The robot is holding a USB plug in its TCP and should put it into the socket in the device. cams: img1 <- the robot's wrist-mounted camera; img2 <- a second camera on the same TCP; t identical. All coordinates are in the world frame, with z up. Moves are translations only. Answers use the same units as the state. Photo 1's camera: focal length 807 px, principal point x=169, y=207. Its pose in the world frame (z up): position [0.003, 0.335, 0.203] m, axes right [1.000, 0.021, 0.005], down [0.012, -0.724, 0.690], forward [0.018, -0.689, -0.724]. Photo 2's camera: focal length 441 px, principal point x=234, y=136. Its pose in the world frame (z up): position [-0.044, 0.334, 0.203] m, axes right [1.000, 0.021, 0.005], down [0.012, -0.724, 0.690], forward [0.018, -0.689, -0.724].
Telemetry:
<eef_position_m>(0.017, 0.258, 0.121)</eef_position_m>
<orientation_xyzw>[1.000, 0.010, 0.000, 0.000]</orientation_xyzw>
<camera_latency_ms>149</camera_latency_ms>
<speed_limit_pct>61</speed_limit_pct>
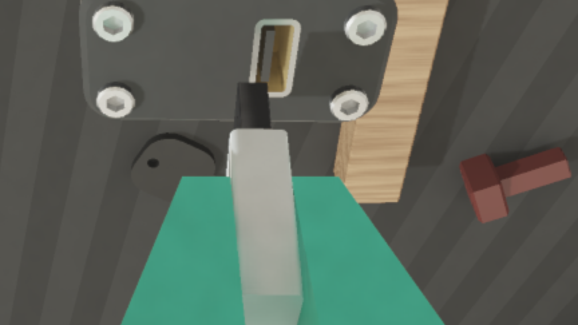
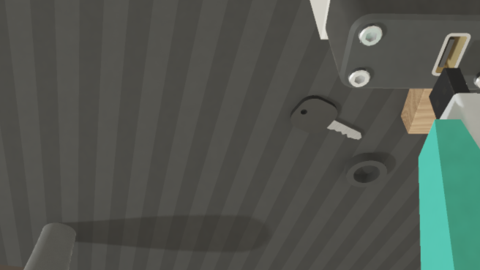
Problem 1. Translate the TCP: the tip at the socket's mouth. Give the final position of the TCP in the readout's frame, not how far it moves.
(0.021, 0.261, 0.112)
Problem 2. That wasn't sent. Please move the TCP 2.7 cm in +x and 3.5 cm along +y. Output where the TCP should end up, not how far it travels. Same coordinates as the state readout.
(0.044, 0.293, 0.121)
